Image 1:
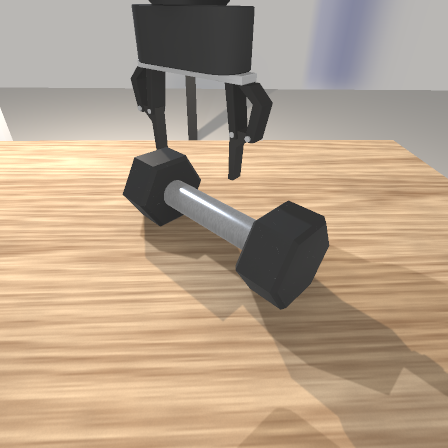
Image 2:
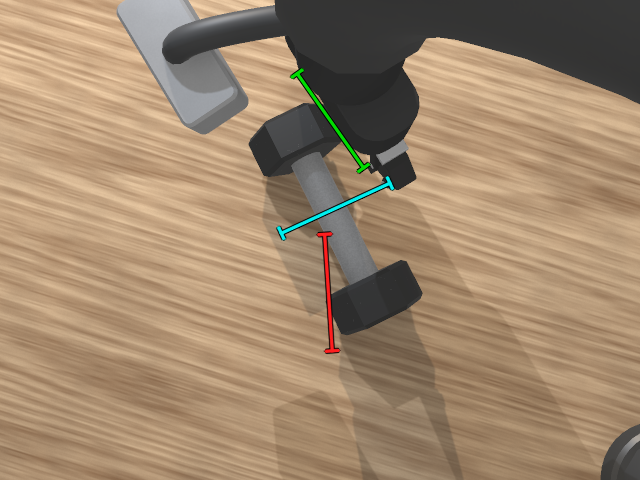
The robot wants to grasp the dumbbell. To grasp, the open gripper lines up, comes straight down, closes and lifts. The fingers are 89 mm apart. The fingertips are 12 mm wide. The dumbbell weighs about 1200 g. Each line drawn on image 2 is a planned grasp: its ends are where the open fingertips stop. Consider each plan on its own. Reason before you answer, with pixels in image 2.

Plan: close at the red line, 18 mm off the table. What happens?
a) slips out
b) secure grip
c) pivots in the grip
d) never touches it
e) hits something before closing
Open fingertips: [324, 234] and [332, 350]
Way in: a finger hits the dumbbell at [331, 224].
Answer: e

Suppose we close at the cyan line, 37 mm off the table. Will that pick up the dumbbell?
Open fingertips: [281, 233] and [389, 183]
Way in: clear.
The fingers overlap it by 5 mm from their tips.
They meet a corner or a slope.
That's too steep for friction to hold.
Answer: No
